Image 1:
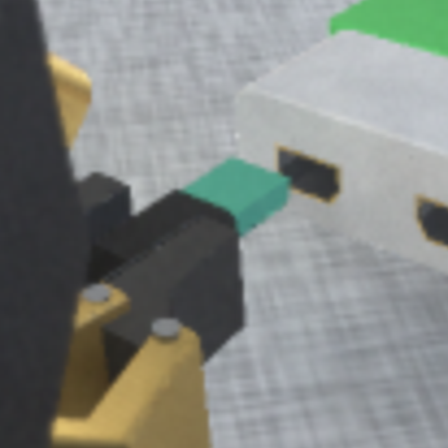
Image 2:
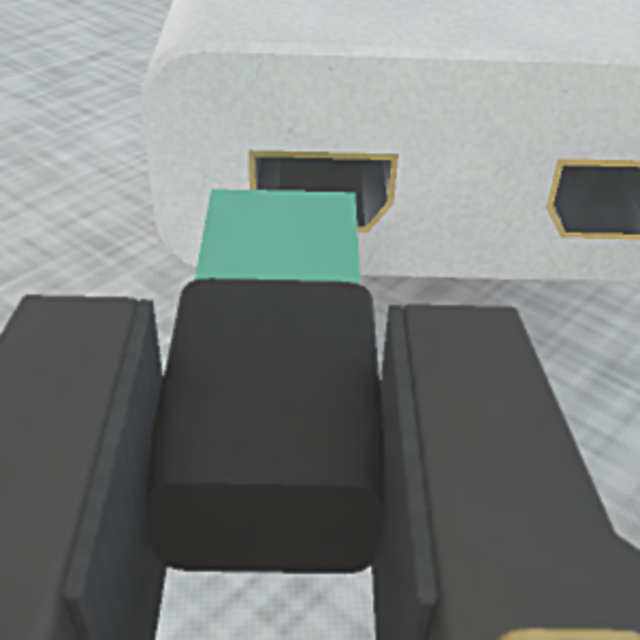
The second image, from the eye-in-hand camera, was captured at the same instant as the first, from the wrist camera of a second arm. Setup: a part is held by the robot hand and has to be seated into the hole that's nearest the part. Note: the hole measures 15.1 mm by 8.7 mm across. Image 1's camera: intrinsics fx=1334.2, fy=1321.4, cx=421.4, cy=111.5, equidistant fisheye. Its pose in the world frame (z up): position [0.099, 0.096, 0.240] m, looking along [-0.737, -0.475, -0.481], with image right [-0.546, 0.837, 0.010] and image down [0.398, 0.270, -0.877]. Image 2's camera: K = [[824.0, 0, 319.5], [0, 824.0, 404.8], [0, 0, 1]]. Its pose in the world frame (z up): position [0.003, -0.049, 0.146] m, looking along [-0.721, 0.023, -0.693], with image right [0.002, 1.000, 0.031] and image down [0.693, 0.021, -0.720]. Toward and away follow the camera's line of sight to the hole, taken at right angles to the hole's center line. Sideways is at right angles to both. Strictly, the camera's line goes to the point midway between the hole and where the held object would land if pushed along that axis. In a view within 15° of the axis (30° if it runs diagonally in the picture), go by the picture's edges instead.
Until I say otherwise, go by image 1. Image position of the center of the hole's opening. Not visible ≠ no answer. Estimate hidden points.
(308,176)
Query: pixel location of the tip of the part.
(262,183)
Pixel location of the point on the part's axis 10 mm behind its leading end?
(229,205)
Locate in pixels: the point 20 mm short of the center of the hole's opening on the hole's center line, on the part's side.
(245,220)
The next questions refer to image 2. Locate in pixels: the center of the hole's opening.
(322,193)
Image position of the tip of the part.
(283,224)
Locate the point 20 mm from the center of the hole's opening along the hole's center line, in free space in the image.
(322,298)
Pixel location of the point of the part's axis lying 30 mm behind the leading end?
(271,429)
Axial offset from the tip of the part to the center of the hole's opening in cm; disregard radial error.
0.96 cm
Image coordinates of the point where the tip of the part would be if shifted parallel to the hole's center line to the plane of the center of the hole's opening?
(285,178)
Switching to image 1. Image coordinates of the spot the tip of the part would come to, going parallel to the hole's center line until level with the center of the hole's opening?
(291,163)
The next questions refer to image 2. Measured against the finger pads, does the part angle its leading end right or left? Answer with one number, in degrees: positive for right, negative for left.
0
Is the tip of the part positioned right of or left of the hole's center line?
left
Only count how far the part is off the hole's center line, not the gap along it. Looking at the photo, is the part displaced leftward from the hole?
Yes
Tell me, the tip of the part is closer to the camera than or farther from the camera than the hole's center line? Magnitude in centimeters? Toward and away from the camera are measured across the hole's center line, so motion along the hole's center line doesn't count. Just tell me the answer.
closer, 0.17 cm
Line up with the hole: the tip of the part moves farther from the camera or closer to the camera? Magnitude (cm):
farther, 0.17 cm
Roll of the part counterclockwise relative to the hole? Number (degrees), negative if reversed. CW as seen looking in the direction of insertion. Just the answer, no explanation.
0
